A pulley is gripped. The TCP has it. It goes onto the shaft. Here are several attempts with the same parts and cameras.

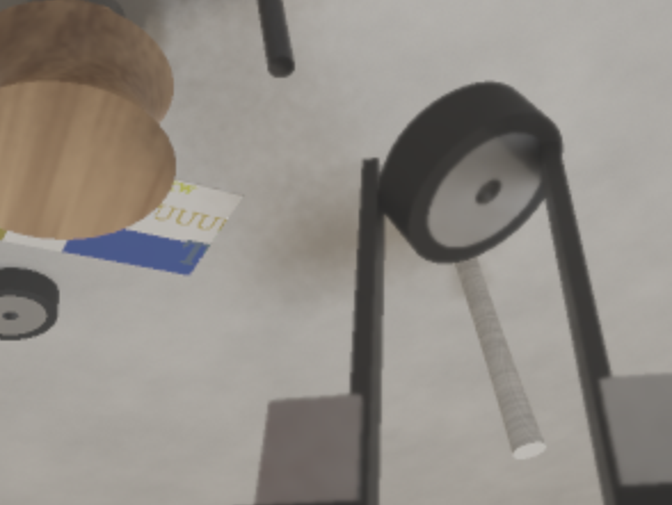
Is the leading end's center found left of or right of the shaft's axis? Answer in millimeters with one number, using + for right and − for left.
28
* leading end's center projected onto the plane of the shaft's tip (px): (434, 101)
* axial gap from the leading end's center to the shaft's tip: 17 mm

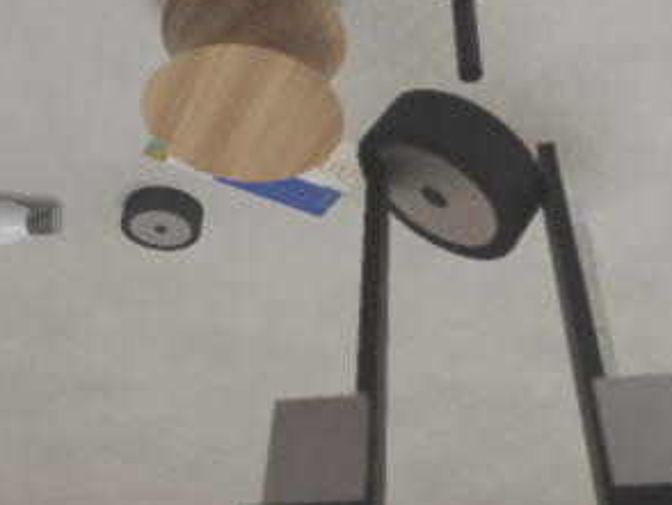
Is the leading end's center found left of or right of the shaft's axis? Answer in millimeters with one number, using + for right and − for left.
-3
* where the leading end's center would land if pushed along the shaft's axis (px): (458, 80)
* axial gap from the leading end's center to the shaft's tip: 21 mm

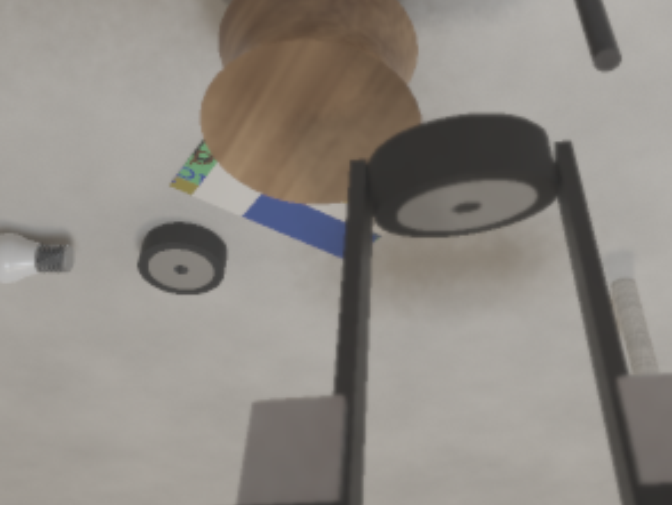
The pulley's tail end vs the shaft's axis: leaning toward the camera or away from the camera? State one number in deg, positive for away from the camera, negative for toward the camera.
23
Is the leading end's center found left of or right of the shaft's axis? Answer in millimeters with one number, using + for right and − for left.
-31
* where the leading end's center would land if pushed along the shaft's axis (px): (454, 128)
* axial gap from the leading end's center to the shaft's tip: 7 mm

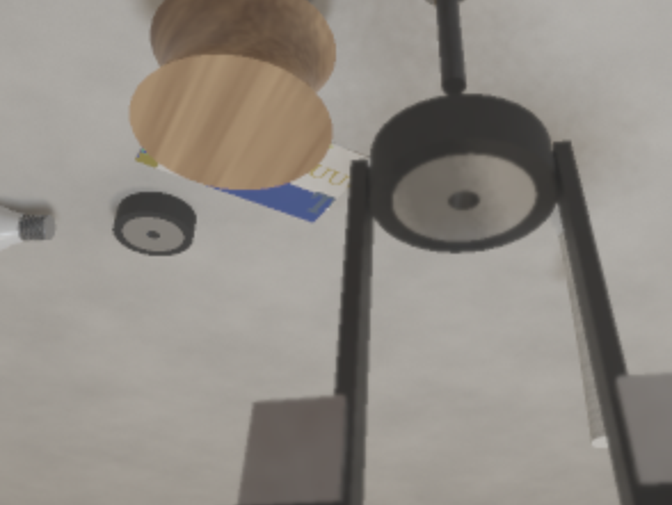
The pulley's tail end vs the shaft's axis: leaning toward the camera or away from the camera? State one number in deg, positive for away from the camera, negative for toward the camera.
0
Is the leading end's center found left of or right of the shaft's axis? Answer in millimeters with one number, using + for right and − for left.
0
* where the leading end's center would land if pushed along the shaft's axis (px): (454, 86)
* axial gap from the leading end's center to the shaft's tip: 19 mm

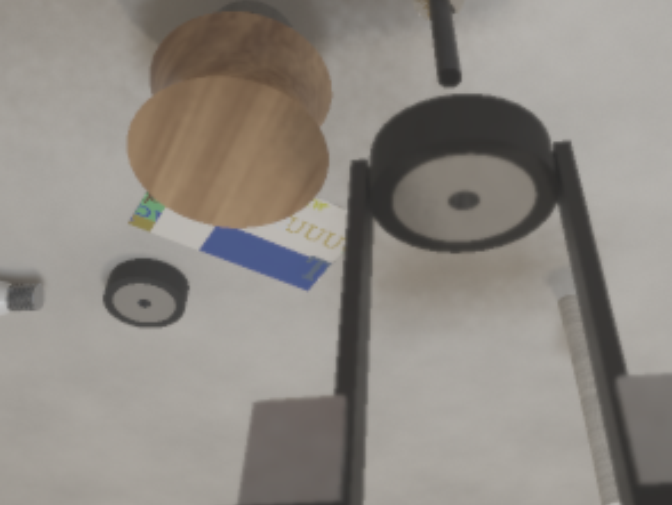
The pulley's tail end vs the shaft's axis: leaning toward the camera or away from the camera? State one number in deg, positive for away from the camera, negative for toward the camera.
9
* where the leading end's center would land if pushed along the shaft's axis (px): (450, 86)
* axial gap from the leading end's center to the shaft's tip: 22 mm

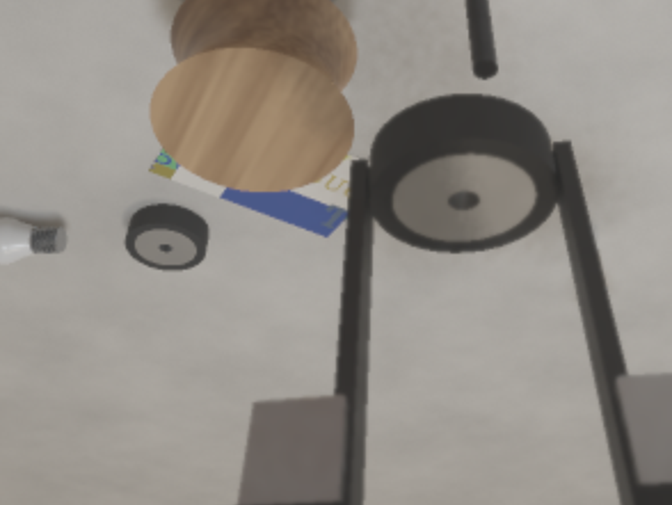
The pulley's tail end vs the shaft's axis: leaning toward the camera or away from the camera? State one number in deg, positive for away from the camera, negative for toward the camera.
3
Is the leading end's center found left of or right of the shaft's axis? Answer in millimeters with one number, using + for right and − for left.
-7
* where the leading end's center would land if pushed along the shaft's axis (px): (454, 88)
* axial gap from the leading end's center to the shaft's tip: 19 mm

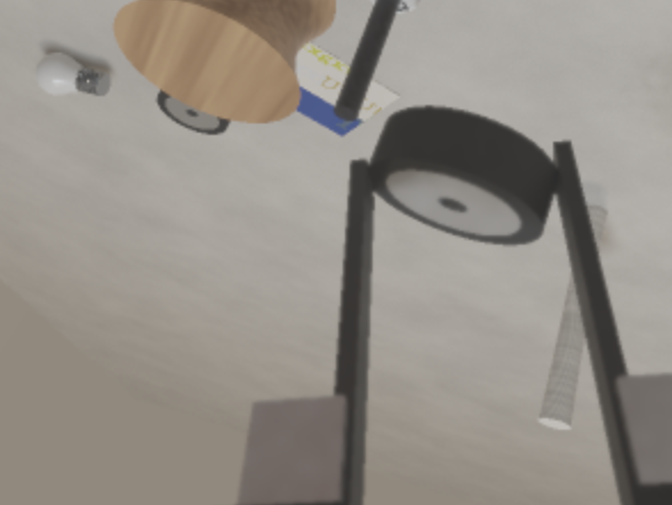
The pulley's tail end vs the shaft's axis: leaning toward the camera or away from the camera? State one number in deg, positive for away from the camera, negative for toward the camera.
7
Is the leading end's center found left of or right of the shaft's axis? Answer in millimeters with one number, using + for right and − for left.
26
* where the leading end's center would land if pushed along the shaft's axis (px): (476, 134)
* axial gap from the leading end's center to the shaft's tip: 4 mm

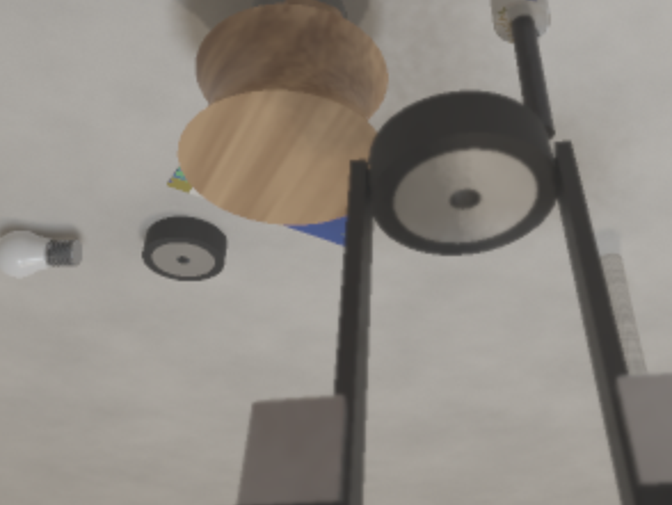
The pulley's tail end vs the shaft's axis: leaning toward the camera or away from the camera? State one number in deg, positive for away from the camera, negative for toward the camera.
-2
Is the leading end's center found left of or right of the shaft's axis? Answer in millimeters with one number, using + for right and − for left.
-17
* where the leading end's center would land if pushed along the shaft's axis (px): (456, 140)
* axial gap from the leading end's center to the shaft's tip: 4 mm
